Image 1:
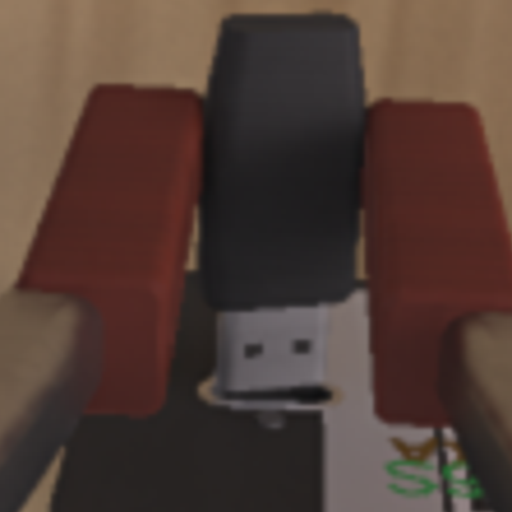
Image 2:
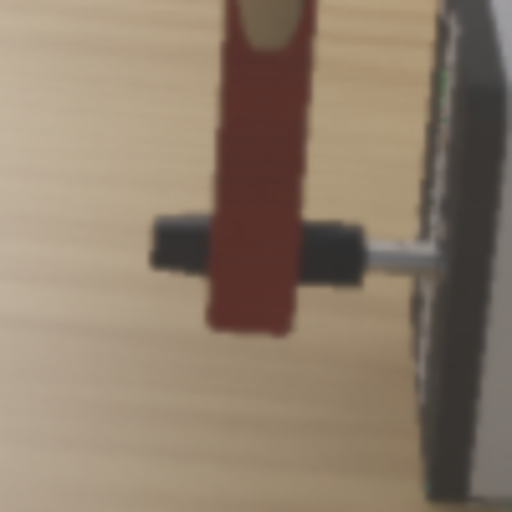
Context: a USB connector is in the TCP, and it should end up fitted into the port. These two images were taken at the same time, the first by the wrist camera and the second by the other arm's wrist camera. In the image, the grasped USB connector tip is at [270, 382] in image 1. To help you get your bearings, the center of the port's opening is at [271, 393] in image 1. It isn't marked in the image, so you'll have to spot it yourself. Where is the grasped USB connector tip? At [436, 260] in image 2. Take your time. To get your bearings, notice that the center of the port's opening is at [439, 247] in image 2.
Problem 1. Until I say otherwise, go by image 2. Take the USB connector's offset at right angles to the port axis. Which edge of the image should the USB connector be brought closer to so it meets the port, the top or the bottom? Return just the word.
top
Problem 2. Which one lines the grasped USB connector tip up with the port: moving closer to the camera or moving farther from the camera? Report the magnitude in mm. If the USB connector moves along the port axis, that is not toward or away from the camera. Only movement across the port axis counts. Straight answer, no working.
closer, 0.5 mm
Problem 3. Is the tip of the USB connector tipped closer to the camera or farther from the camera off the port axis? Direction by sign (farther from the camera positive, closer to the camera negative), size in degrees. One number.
0
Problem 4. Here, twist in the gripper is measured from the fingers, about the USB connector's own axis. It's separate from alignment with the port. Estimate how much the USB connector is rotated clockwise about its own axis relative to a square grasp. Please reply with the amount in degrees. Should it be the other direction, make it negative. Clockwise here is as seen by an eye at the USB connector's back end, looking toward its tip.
-16
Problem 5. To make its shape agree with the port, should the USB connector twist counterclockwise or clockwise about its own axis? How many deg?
clockwise, 16°
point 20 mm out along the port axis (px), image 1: [285, 130]
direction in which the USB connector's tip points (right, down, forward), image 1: [-0.07, 0.95, 0.29]
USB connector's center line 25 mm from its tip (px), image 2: [176, 243]
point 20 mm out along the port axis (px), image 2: [230, 233]
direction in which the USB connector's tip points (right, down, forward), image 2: [1.00, 0.07, -0.05]
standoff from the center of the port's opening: 0.1 mm
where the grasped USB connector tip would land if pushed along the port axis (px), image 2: [438, 261]
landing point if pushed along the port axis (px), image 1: [270, 384]
